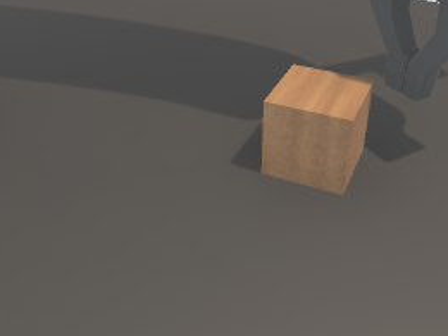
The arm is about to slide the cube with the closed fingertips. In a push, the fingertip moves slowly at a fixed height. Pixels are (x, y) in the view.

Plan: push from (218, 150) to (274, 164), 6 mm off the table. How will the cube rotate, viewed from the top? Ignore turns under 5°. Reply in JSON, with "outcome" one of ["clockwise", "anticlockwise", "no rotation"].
{"outcome": "anticlockwise"}
